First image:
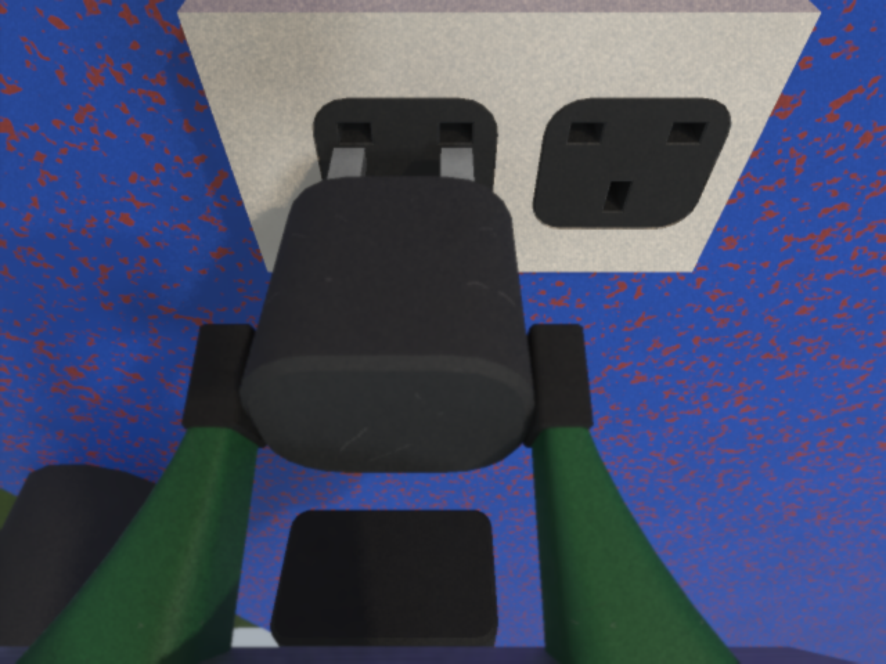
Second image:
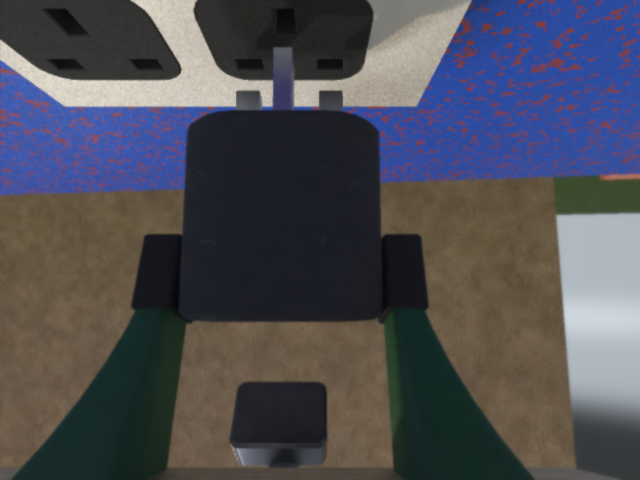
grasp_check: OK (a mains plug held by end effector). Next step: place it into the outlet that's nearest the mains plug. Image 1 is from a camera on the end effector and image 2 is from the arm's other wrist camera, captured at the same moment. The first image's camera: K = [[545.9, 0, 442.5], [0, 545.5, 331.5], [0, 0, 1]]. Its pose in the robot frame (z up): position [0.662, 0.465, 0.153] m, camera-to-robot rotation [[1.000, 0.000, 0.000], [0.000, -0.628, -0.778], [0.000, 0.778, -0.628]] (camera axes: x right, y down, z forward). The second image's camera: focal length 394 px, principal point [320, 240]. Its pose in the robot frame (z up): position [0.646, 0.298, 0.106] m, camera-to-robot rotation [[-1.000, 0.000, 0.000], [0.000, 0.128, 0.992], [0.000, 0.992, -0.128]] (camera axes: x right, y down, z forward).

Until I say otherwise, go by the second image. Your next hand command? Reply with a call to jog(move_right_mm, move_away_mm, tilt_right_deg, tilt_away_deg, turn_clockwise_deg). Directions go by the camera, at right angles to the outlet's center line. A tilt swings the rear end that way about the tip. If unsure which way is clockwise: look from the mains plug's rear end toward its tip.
jog(0.0, 0.0, 0, 0, 0)
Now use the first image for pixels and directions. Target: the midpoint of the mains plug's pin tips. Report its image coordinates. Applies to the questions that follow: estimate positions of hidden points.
[406, 193]
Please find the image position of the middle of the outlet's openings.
[407, 170]
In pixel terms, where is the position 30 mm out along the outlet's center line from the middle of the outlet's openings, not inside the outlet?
[401, 261]
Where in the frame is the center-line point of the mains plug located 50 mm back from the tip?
[393, 380]
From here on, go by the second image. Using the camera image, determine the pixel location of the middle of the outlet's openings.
[287, 43]
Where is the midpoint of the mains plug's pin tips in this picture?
[287, 74]
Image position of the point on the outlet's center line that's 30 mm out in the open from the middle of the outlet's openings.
[286, 159]
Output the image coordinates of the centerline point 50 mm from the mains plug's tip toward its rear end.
[284, 277]
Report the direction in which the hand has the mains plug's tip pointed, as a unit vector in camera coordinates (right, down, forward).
[0.00, -0.99, 0.13]
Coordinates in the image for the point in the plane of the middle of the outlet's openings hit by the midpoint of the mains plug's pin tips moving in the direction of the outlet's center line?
[287, 43]
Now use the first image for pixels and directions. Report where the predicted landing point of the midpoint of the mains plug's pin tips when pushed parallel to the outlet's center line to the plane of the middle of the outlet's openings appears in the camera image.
[407, 171]
